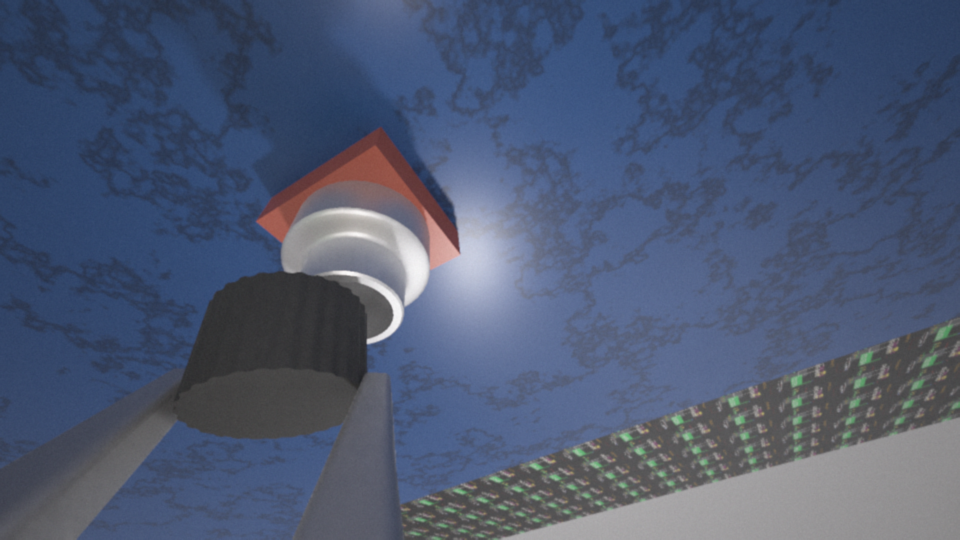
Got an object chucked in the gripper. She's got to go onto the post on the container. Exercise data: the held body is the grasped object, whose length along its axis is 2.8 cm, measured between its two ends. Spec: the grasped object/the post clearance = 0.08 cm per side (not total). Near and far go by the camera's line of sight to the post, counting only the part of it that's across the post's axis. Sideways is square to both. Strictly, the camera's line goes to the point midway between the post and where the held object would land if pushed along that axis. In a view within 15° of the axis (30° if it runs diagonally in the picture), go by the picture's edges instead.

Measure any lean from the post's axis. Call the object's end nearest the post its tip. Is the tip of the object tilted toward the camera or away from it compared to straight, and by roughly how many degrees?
Toward the camera, 4°
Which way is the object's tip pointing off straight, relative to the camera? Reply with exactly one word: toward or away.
toward
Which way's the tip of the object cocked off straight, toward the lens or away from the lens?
Toward
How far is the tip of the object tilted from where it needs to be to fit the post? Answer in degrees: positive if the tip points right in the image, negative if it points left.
-9°
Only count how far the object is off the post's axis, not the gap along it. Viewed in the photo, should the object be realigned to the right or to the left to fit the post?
Right
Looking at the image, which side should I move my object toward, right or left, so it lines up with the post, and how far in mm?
Right, 15.0 mm
